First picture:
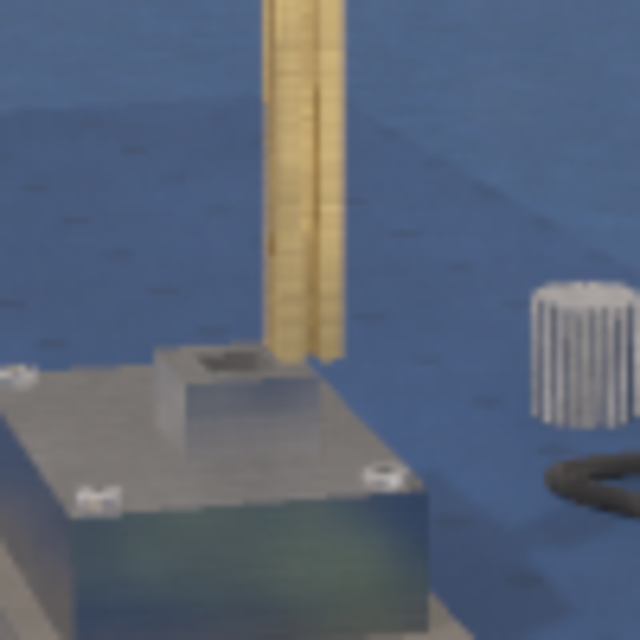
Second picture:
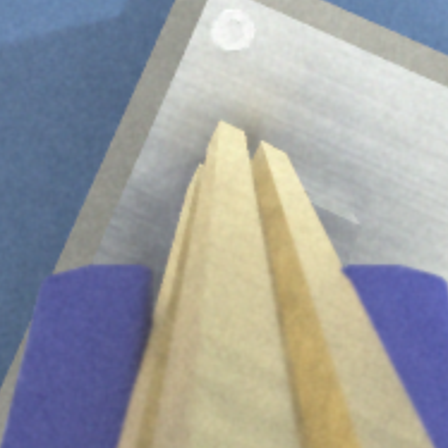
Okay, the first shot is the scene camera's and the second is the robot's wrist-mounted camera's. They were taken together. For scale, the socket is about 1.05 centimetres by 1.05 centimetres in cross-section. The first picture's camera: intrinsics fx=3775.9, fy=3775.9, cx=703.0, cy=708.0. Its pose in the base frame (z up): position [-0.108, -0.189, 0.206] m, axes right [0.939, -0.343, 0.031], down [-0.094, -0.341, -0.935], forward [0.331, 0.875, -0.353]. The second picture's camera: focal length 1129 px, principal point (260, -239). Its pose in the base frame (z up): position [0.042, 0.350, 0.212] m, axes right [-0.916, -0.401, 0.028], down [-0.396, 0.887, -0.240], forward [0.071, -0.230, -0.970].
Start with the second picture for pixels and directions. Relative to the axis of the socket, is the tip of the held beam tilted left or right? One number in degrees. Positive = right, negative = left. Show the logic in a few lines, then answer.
Tip at (236, 170)
50 mm back along its center line: (240, 231)
If it were straight, that would be at (240, 231)
The difference has a component of 0.0 px right
At about 10.61 px/mm, that's 0.0 / 10.61 = 0.0 mm
Its tail end leans asin(0.0 / 50) = 0° that way
Answer: 0
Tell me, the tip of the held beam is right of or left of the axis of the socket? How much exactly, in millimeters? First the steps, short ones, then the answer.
Tip at (236, 170), socket at (260, 268)
Gap along the axis ≈ 3.9 mm
Pushed straight in, it lands at (236, 167)
Its miss has a component of 24.6 px left
Scale that way ≈ 7.19 px/mm
Offset = 24.6 / 7.19 = 3.4 mm
Answer: 3.4 mm left
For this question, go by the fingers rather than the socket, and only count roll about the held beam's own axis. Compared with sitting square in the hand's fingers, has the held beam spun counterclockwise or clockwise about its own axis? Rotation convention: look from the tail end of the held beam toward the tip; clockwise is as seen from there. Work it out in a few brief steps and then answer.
Across its tip, its midline runs from (204, 154) to (269, 187)
Square in the fingers, that would run from (200, 170) to (273, 170)
So it's rolled about 26° clockwise
Answer: clockwise
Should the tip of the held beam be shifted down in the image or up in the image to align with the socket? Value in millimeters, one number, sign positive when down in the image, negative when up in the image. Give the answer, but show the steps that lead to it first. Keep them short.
Tip at (236, 170), socket at (260, 268)
Gap along the axis ≈ 3.9 mm
Pushed straight in, it lands at (236, 167)
Its miss has a component of 101.1 px up in the image
Scale that way ≈ 7.64 px/mm
Offset = 101.1 / 7.64 = 13.2 mm
Answer: 13.2
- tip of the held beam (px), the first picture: (304, 352)
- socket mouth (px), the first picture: (235, 362)
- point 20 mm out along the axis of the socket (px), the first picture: (234, 237)
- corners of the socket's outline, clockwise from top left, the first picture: (195, 355), (260, 351), (276, 368), (210, 372)
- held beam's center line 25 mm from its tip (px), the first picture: (303, 194)
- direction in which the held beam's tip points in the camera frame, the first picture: [-0.03, 0.94, 0.35]
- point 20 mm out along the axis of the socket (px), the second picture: (265, 301)
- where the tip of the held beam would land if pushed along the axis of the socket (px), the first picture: (304, 376)
